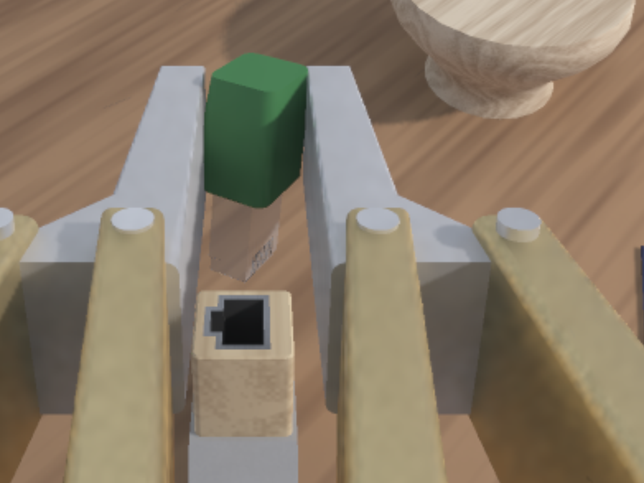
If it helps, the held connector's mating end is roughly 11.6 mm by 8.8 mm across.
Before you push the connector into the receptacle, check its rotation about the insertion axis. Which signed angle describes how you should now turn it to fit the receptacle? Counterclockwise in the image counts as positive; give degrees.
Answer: +27°
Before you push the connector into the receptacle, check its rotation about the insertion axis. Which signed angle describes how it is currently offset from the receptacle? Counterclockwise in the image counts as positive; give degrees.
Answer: -27°
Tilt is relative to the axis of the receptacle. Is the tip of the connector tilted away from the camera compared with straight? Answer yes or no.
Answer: no
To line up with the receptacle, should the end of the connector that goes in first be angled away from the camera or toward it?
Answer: away
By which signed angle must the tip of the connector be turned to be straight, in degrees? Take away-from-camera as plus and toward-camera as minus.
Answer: +3°
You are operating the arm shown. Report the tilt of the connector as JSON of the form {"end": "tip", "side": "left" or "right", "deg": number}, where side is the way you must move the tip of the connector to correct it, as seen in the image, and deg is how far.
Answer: {"end": "tip", "side": "right", "deg": 5}
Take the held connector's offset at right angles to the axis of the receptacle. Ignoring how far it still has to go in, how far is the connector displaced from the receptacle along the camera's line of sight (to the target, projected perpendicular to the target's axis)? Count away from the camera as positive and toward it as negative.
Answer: +1.4 mm
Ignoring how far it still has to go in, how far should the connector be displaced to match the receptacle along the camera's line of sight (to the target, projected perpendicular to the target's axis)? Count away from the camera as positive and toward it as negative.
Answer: -1.4 mm
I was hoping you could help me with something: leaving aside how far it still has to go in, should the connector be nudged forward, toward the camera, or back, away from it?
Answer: forward
